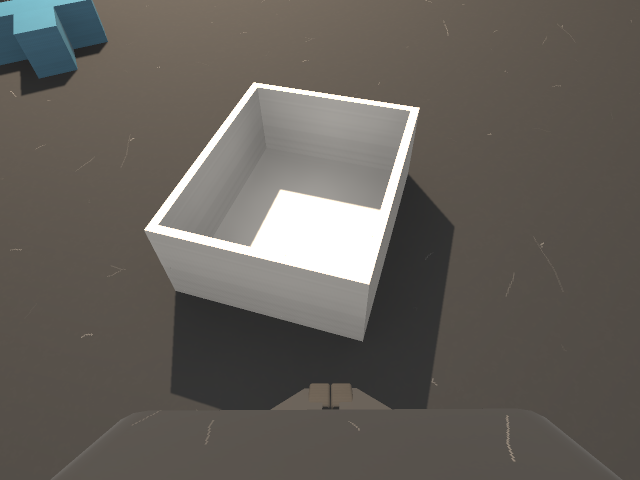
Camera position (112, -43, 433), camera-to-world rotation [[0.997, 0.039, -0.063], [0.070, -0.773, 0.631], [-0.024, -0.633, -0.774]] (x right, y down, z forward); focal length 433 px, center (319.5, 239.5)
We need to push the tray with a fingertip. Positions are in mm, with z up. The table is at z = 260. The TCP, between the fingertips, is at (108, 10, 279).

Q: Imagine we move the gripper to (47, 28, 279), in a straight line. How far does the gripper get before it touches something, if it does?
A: All the way

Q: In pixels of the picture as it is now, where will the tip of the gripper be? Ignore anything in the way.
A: (176, 343)

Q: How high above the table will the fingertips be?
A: 19 mm

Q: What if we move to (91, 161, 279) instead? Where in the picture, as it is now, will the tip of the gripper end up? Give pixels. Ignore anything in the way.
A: (315, 134)
